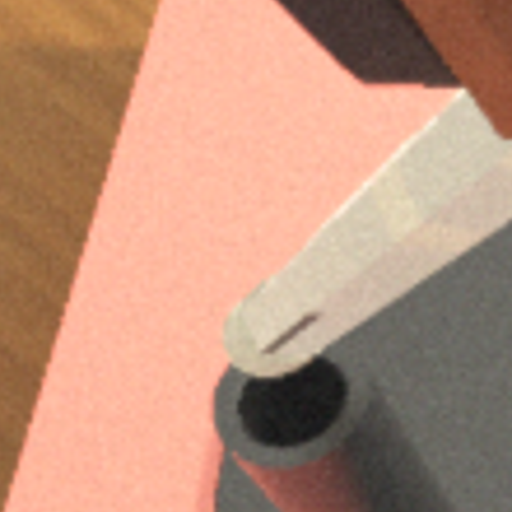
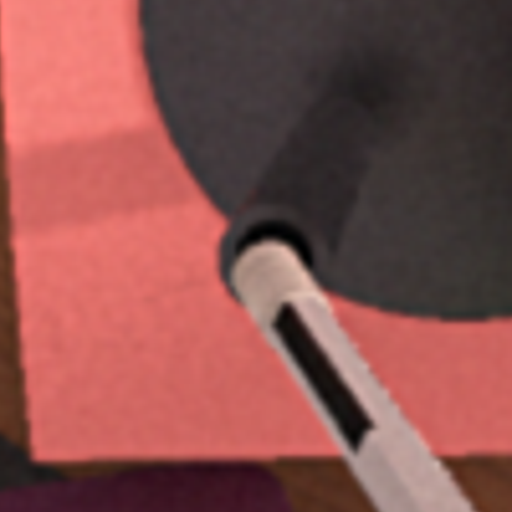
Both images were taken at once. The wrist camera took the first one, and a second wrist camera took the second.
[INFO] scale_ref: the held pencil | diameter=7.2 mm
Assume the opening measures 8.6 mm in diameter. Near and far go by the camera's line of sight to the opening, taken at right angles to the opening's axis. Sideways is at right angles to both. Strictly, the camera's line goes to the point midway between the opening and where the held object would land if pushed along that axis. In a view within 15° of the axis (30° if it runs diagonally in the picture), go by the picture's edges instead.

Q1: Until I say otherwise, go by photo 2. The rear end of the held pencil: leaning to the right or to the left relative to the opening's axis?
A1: right

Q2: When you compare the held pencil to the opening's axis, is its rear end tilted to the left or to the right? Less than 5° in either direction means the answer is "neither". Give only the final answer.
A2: right

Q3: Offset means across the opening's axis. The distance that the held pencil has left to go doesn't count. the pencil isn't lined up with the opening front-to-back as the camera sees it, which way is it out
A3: forward, toward the camera

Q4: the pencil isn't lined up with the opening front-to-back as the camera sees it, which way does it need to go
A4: back, away from the camera
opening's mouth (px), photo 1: (291, 397)
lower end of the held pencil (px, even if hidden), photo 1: (268, 334)
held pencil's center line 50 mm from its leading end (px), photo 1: (371, 249)
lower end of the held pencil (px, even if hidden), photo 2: (263, 270)
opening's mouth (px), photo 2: (273, 259)
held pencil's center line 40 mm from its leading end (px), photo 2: (390, 459)
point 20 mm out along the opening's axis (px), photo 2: (249, 307)
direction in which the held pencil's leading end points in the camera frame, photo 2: [-0.46, -0.49, 0.74]
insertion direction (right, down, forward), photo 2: [-0.09, -0.34, 0.94]
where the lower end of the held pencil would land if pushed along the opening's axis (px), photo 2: (275, 245)
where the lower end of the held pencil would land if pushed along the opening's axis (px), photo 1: (300, 380)
